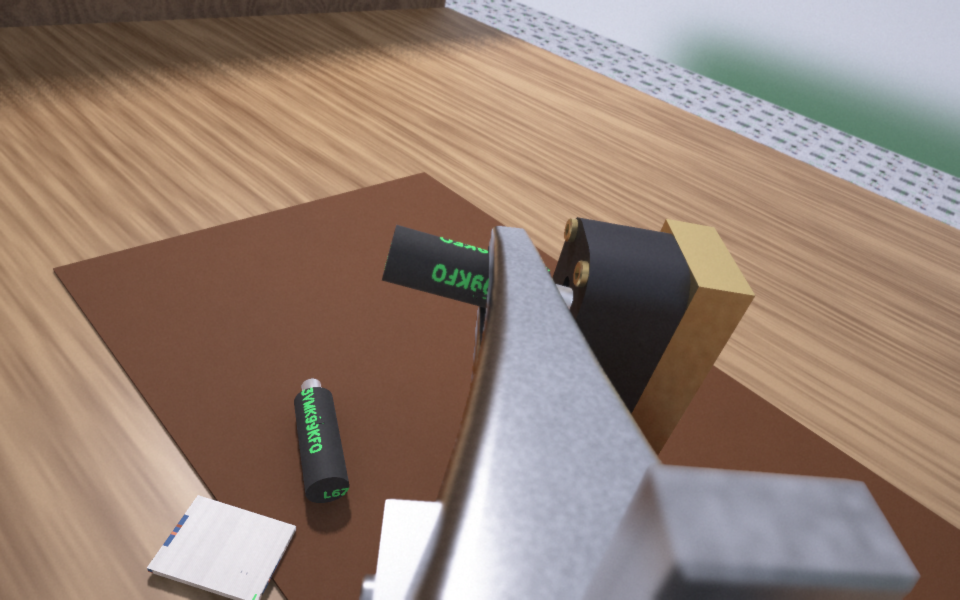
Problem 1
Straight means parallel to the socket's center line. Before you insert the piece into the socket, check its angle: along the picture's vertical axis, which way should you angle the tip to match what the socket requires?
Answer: Up
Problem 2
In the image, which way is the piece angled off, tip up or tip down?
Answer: Tip down
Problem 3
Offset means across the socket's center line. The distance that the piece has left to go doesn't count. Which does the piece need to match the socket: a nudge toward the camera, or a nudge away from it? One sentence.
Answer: It needs a nudge away from the camera.
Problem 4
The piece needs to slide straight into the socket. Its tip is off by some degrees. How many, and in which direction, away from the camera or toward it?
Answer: 3 degrees, away from the camera.
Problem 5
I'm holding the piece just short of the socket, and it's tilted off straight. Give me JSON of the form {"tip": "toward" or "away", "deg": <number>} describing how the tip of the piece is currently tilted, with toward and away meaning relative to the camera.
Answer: {"tip": "away", "deg": 3}
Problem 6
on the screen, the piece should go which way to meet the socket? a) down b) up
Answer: b
